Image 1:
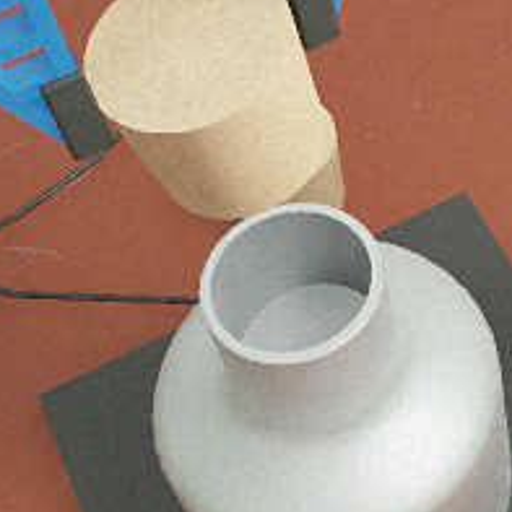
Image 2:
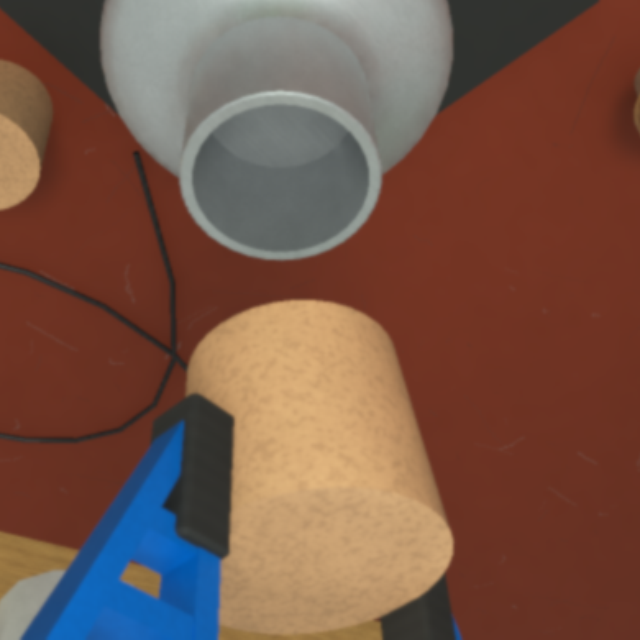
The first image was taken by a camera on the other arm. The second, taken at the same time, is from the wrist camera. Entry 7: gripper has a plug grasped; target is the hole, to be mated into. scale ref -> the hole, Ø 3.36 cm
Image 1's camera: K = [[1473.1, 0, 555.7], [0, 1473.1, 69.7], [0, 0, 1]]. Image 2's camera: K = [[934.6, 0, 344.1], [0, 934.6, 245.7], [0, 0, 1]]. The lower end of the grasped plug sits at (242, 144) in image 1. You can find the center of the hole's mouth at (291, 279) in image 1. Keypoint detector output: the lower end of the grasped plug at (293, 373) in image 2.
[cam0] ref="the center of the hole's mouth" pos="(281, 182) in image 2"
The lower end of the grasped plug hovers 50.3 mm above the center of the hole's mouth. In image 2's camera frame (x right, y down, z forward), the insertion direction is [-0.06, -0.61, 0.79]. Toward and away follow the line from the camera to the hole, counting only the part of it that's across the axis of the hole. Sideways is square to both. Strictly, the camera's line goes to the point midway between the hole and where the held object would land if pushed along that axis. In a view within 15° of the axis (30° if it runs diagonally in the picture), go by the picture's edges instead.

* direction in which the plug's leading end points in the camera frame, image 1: [0.11, 0.57, 0.81]

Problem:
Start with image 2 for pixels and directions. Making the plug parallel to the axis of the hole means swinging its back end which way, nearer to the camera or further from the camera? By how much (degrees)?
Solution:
nearer, 4°

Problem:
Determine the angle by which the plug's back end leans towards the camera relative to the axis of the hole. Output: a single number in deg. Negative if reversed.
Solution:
-4
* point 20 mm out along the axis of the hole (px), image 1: (274, 228)
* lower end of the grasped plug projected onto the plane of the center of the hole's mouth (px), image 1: (289, 284)
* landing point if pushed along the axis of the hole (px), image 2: (287, 182)

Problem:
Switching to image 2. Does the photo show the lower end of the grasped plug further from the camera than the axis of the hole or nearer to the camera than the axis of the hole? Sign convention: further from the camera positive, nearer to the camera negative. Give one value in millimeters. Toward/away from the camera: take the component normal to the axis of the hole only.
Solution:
0
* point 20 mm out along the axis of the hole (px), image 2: (282, 247)
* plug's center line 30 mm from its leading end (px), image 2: (314, 560)
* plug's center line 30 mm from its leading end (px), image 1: (189, 47)

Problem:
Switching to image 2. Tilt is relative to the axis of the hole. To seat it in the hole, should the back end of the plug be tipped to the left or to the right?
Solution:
left

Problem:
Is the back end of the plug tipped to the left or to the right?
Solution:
right

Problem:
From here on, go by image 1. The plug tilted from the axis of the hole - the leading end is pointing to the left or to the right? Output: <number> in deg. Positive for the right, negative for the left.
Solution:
6

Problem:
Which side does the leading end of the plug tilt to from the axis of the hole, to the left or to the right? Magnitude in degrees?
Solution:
right, 6°

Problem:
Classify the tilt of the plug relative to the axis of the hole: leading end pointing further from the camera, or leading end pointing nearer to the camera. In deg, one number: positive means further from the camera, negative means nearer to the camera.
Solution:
1

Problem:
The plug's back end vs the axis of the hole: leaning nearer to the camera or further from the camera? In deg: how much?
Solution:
nearer, 1°
